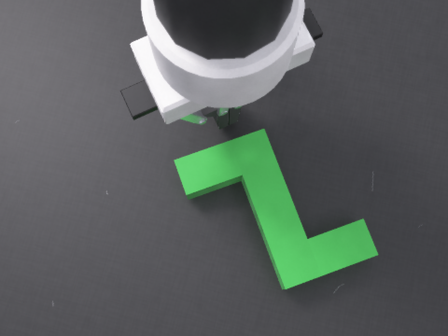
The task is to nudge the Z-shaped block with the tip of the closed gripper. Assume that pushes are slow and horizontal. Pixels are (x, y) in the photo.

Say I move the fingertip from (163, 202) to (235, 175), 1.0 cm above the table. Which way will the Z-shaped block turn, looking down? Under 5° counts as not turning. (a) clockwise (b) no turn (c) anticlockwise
a
